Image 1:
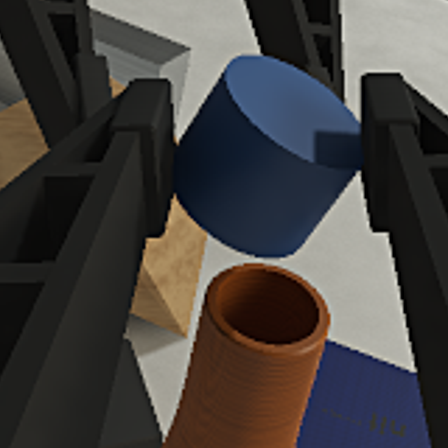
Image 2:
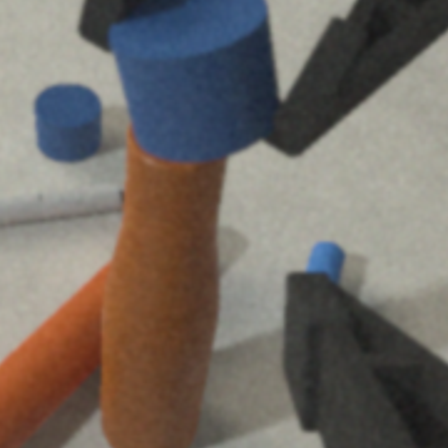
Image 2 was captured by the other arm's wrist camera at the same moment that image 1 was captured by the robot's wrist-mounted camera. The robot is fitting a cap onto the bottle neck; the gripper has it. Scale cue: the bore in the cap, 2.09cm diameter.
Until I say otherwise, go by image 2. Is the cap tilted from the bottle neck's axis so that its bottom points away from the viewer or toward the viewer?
Toward

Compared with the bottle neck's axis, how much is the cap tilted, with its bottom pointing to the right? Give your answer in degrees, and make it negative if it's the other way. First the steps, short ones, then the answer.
Bottom at [207, 120]
10 mm back along its center line: [197, 68]
If it were straight, that would be at [213, 73]
The difference has a component of 17.3 px to the left
At about 6.21 px/mm, that's 17.3 / 6.21 = 2.8 mm
Its rear end leans asin(2.8 / 10) = 16° that way, so its bottom points to the right
Final answer: 16

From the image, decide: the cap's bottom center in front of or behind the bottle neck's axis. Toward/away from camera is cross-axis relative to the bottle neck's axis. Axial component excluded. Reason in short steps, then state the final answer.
Image 2: bottom at [207, 120], bottle neck at [179, 132]
Image 1: bottom at [237, 196], bottle neck at [268, 304]
Let g be the gap along the axis, d the offset away from image 2's camera, and s the offset to the right in image 2
s ≈ 4.7 mm
In image 2 it looks 2.5 mm out along the axis: 0.74 g + 0.67 d - 0.01 s = 2.5
In image 1 it looks 14.1 mm out along the axis: 0.77 g - 0.56 d - 0.31 s = 14.1
Solving: g = 12.7 mm, d = -10.3 mm
Final answer: In front

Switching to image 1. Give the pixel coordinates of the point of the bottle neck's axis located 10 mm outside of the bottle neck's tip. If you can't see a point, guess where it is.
[282, 252]

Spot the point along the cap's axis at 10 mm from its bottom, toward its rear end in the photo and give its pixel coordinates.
[269, 150]

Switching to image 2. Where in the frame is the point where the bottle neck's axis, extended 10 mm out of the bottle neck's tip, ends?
[184, 91]

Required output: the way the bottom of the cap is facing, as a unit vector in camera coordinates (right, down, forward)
[0.21, 0.79, 0.58]

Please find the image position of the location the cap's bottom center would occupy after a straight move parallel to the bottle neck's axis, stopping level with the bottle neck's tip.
[200, 173]

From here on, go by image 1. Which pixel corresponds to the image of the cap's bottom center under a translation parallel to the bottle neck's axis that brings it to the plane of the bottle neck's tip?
[222, 261]
